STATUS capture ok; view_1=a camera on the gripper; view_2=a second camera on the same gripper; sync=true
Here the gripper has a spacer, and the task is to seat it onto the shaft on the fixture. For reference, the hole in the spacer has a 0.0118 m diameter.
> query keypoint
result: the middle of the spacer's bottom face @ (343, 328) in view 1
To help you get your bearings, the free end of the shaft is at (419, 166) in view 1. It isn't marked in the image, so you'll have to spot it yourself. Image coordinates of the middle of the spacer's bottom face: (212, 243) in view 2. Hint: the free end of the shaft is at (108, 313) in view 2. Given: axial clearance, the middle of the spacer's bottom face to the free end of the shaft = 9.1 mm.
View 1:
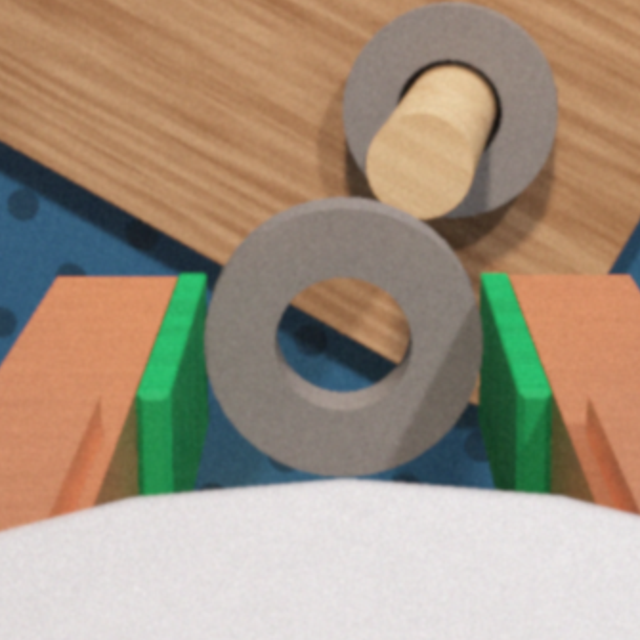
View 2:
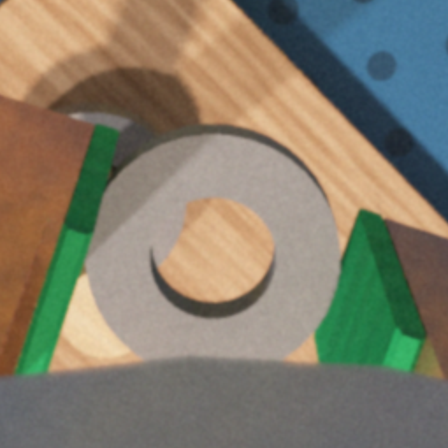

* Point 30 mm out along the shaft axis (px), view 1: (380, 237)
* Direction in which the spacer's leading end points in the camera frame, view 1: [0.00, -0.17, 0.98]
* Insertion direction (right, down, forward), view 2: [-0.13, -0.23, 0.97]
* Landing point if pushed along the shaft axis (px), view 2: (201, 212)
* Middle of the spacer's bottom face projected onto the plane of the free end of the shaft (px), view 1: (356, 302)
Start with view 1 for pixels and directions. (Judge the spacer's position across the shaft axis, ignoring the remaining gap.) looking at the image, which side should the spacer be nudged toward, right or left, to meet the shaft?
right
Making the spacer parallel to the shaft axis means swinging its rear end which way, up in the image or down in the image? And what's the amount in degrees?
Up, 1 degree
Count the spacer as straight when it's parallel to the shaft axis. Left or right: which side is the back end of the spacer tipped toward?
Right
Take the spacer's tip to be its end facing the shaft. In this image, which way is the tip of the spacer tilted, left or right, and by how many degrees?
Left, 8 degrees
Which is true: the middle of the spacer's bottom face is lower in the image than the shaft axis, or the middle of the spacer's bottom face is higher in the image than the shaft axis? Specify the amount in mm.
Lower, 13.0 mm
